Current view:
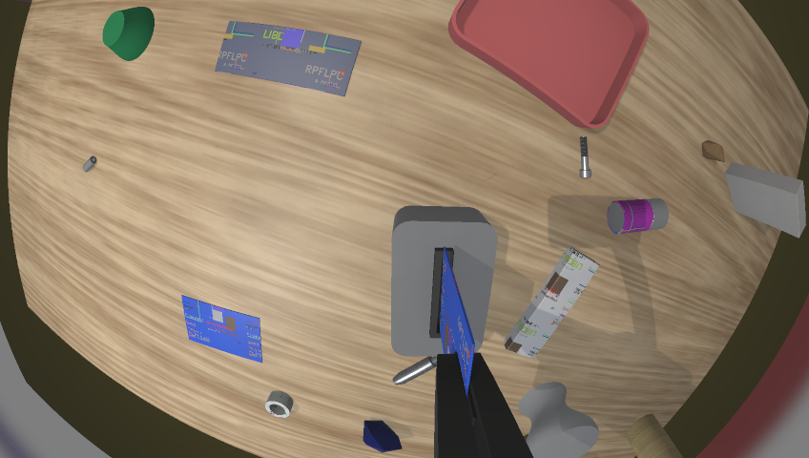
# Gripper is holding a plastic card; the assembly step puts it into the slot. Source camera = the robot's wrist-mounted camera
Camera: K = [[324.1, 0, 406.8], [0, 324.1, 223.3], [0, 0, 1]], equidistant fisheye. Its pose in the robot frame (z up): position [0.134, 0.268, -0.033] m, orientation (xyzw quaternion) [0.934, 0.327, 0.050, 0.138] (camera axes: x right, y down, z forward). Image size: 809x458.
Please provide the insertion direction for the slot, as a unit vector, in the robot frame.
[0.00, 0.00, -1.00]
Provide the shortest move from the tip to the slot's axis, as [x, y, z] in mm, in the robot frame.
[8.5, -8.8, 0.0]
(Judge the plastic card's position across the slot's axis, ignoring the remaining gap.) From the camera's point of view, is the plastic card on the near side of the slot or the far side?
The near side.
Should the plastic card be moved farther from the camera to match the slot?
Yes
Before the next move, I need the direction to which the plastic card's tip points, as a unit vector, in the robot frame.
[0.00, 0.00, -1.00]
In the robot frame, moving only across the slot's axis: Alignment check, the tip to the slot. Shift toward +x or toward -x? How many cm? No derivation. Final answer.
0.85 cm +x
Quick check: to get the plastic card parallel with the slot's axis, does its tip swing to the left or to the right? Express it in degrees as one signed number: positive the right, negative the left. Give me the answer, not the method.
0
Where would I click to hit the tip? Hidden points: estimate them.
(442, 289)
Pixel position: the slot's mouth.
(441, 297)
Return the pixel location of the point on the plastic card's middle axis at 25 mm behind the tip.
(447, 312)
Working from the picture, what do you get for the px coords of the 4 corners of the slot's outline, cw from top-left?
(442, 257), (446, 257), (440, 333), (436, 333)
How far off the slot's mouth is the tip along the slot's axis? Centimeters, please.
1.16 cm
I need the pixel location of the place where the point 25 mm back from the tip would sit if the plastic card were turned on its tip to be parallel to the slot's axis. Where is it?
(447, 312)
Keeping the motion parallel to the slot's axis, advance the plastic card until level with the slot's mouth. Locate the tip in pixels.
(440, 280)
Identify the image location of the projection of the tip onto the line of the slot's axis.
(443, 307)
